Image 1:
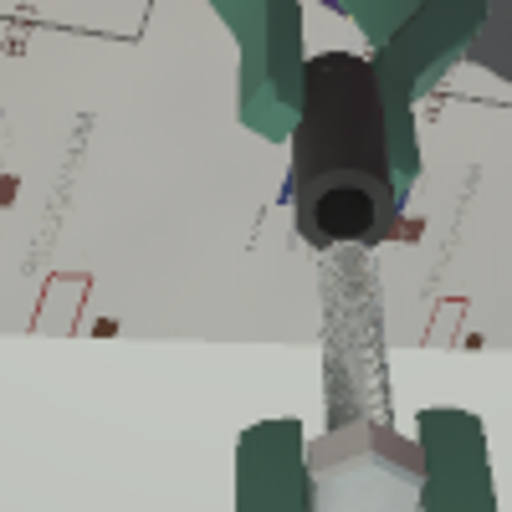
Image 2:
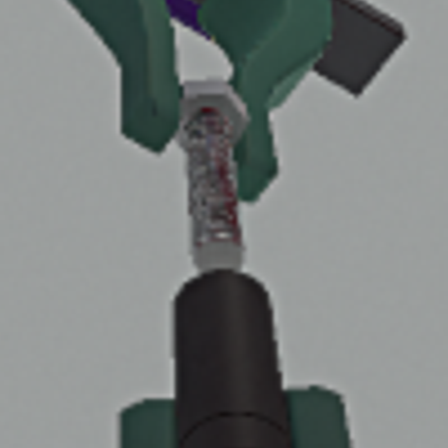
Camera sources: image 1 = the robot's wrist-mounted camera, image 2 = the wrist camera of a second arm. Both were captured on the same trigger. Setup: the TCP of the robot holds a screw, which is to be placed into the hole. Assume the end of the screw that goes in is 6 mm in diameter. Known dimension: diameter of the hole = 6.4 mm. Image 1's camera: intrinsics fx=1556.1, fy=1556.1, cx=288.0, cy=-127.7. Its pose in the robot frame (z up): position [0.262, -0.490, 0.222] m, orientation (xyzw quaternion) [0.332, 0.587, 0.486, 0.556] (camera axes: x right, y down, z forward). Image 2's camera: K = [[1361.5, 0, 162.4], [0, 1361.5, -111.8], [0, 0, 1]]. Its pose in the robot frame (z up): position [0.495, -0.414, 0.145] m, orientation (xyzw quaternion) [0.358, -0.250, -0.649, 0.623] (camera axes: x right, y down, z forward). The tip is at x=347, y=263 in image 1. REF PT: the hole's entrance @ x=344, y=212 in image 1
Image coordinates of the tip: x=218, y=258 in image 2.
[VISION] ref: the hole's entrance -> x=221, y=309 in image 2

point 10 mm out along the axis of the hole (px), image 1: x=349, y=273
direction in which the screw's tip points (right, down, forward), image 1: [-0.01, -0.39, 0.92]
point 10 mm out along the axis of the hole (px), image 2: x=216, y=250
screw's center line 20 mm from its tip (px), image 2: x=209, y=156
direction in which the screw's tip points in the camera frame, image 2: [0.02, 0.38, -0.92]
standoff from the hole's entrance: 8 mm
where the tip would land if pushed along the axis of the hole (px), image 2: x=222, y=309
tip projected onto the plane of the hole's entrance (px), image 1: x=343, y=212
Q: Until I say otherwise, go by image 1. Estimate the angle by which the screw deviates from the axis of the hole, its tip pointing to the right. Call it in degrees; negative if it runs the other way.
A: 0.1
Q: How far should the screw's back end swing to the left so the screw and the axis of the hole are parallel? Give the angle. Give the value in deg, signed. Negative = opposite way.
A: -0.1
